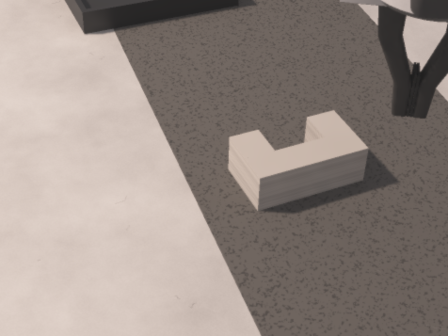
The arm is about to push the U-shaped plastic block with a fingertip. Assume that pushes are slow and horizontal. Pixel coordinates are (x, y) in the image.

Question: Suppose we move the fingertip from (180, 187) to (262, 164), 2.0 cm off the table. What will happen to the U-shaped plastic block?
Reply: It slides along with almost no turn.
